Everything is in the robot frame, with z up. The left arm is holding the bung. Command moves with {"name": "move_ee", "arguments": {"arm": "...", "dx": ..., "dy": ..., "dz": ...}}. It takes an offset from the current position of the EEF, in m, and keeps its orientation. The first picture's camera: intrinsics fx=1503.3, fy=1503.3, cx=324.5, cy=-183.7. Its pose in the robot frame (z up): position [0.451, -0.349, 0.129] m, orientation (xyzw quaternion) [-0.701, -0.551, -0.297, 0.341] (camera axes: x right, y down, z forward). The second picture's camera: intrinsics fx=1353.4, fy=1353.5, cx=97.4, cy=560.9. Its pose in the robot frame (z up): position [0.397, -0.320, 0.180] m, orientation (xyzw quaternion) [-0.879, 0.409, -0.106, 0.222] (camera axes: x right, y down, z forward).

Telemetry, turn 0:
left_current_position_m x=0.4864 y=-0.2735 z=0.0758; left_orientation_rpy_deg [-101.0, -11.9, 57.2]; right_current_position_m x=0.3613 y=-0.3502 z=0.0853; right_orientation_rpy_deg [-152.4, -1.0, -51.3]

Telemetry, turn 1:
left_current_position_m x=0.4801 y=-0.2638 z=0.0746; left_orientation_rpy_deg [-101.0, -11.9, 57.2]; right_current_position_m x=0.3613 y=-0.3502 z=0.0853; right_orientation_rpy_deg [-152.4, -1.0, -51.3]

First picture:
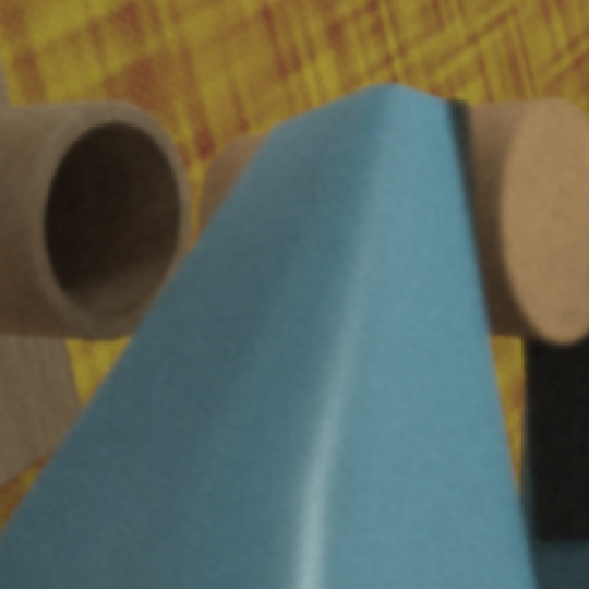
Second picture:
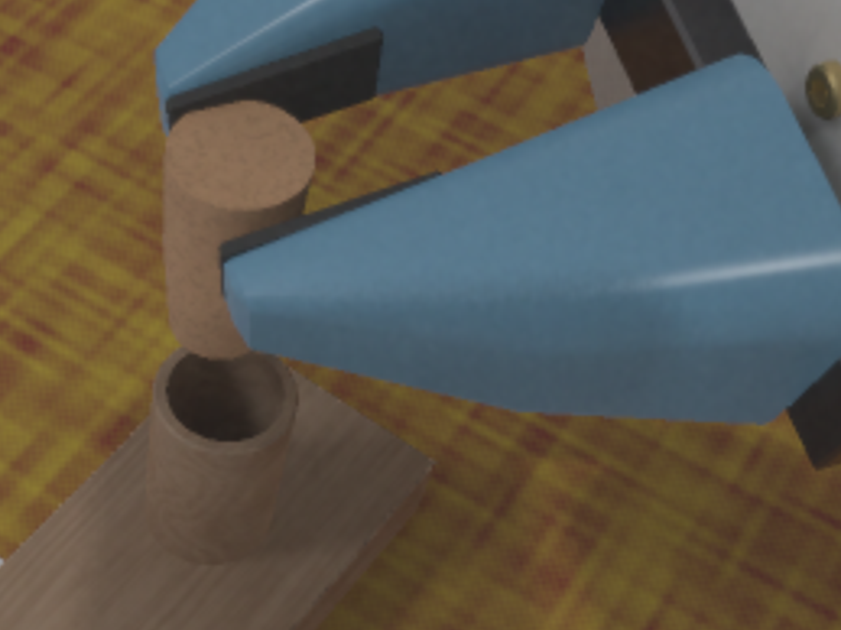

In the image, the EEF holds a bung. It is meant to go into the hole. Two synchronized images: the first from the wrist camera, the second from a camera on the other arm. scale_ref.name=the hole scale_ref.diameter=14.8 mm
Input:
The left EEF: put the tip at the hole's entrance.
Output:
{"name": "move_ee", "arguments": {"arm": "left", "dx": -0.0008, "dy": -0.0029, "dz": -0.0111}}

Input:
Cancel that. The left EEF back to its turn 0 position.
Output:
{"name": "move_ee", "arguments": {"arm": "left", "dx": 0.0063, "dy": -0.0097, "dz": 0.0012}}

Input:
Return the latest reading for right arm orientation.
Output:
[-152.4, -1.0, -51.3]
